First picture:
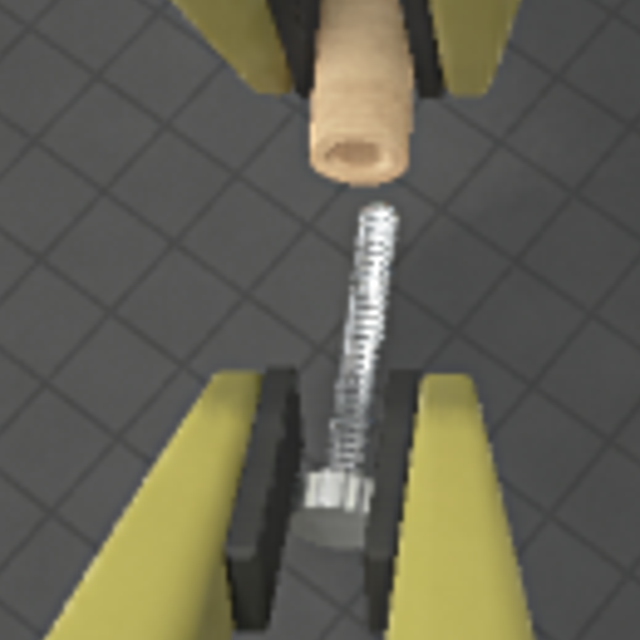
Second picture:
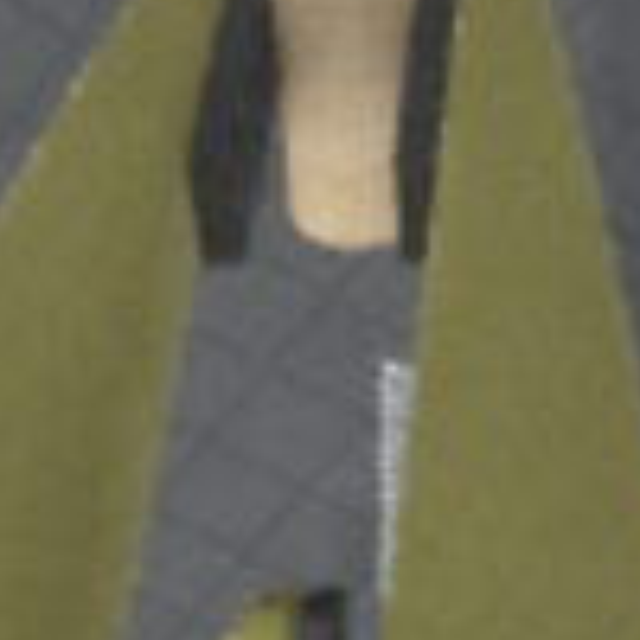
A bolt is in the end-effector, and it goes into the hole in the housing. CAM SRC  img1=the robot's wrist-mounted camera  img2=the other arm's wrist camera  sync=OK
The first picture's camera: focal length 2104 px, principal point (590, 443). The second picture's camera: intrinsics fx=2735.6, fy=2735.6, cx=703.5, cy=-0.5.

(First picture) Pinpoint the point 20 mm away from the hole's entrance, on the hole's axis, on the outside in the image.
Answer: (343, 378)
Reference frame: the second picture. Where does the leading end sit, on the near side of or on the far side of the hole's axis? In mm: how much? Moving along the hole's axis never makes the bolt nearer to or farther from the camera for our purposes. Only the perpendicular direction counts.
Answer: near side, 4.5 mm
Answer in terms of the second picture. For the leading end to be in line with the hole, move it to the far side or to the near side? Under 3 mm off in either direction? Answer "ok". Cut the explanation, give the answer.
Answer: far side
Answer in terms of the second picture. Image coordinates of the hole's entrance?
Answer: (362, 206)
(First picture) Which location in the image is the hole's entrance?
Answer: (358, 158)
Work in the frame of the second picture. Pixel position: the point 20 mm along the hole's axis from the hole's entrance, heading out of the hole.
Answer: (382, 477)
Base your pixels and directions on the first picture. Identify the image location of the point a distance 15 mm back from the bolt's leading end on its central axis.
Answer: (357, 378)
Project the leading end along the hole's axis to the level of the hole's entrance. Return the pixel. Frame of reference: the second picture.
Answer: (400, 247)
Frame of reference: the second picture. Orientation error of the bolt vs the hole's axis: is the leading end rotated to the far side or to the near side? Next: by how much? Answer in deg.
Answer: Hard to tell from this view: somewhere between 6° to the near side and 29° to the far side. I'd look again from closer, or from another side.
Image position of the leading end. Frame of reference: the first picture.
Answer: (380, 213)
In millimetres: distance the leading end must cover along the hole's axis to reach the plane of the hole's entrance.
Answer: 7.6 mm
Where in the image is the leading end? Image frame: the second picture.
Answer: (407, 355)
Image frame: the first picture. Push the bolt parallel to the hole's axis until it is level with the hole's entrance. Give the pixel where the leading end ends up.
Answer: (385, 131)
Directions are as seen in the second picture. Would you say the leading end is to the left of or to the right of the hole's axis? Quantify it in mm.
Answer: right, 2.0 mm
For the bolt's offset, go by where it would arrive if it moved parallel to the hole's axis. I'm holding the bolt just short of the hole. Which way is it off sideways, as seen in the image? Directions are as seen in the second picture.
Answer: Right.
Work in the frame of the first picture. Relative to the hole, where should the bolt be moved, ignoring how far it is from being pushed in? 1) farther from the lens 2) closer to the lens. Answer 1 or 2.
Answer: 1
